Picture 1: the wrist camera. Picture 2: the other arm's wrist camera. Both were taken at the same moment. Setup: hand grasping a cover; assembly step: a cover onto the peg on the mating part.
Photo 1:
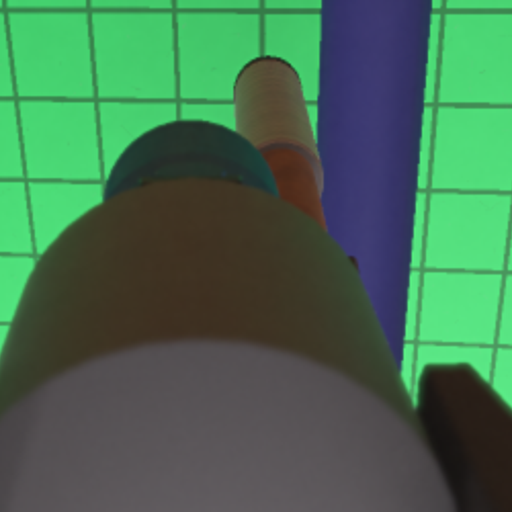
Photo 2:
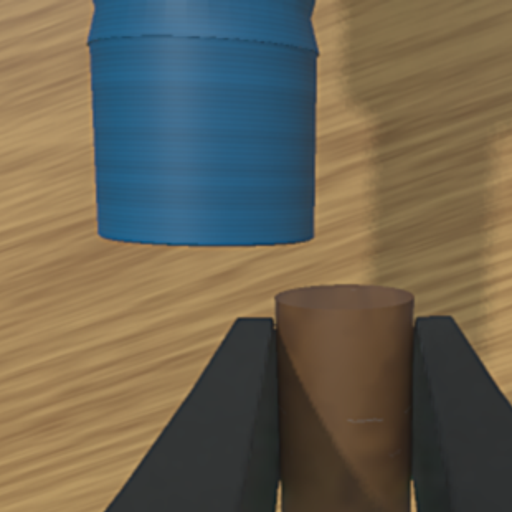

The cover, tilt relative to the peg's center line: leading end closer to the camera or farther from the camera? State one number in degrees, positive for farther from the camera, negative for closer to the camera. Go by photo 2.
-2
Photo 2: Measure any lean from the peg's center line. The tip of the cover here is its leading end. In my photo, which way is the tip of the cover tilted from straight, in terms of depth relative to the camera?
Toward the camera
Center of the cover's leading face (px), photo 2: (207, 236)
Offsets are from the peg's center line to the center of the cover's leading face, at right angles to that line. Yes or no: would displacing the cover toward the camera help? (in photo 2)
Yes
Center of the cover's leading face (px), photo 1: (191, 209)
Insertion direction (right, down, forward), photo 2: [0.01, 0.96, 0.29]
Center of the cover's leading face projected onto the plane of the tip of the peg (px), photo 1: (192, 201)
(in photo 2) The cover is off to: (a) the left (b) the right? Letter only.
a
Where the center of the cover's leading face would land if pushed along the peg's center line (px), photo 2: (209, 270)
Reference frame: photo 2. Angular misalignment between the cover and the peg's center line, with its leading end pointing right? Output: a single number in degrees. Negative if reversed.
-2
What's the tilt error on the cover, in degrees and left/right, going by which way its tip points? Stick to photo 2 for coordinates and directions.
2° left
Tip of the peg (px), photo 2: (344, 296)
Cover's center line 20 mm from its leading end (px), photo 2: (205, 50)
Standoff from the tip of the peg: 4 mm
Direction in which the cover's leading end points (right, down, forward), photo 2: [-0.03, 0.97, 0.25]
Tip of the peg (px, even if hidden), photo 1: (299, 311)
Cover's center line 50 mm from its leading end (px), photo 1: (194, 351)
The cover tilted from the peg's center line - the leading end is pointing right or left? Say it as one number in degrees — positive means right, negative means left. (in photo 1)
-2
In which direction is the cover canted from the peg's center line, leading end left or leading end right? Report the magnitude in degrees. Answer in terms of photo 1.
Left, 2°
